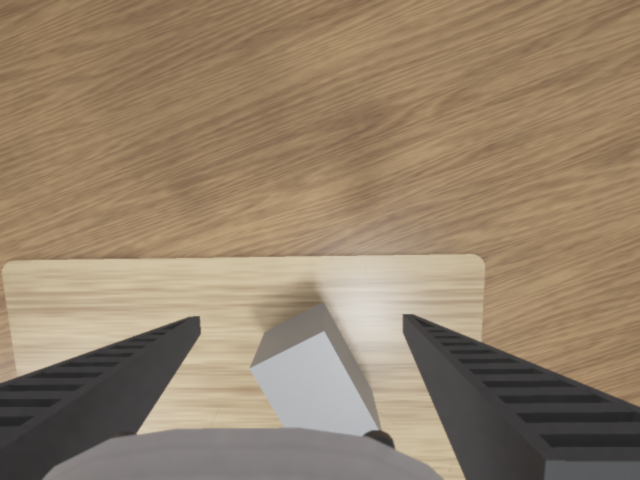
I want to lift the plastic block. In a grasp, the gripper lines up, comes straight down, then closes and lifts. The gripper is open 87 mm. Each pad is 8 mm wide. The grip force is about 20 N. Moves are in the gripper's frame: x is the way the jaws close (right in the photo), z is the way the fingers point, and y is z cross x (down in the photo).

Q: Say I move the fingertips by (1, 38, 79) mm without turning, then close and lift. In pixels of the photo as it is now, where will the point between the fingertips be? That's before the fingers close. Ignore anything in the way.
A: (311, 333)

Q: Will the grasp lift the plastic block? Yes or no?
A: Yes

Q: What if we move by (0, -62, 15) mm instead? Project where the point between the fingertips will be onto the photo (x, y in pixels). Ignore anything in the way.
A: (300, 178)

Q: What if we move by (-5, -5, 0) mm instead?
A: (289, 313)
